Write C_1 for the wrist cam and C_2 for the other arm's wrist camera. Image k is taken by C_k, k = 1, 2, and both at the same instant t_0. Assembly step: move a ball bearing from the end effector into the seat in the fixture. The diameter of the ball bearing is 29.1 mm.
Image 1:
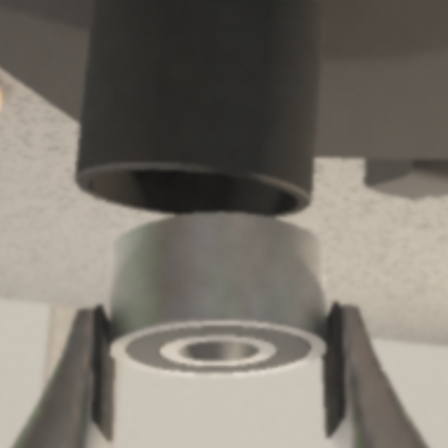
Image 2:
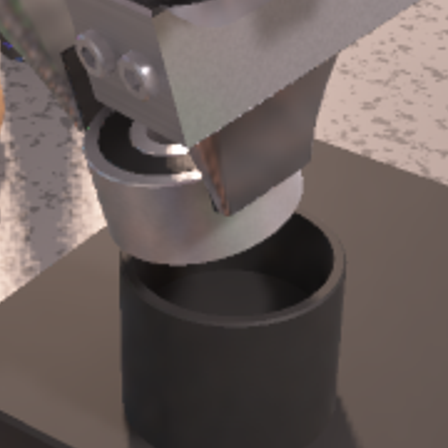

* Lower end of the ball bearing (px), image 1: (217, 255)
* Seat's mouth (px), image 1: (193, 196)
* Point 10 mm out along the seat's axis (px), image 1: (187, 266)
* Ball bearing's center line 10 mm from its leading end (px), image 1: (218, 325)
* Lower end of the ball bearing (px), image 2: (204, 199)
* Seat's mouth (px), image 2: (233, 253)
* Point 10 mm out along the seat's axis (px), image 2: (235, 196)
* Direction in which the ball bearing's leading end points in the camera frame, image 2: [0.17, 0.82, 0.55]
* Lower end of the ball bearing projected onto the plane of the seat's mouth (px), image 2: (203, 246)
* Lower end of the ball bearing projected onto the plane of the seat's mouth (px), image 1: (222, 195)
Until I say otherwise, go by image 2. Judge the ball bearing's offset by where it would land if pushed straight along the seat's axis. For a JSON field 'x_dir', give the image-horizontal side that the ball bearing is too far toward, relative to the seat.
left
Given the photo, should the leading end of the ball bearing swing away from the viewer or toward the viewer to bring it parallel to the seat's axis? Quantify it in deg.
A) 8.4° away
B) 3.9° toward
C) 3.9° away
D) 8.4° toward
B
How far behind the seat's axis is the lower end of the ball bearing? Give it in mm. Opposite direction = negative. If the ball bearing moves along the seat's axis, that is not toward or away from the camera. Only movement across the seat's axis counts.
1.7
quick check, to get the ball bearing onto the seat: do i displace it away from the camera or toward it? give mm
toward the camera, 1.7 mm
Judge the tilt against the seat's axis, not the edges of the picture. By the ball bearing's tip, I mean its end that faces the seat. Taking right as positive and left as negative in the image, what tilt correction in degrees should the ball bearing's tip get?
-12.9°
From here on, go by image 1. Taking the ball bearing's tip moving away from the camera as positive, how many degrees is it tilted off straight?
12.6°
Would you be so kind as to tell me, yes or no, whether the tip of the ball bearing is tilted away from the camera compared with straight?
Yes
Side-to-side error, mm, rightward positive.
4.0 mm
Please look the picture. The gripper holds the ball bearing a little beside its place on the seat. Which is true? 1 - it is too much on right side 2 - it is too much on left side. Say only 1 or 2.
1
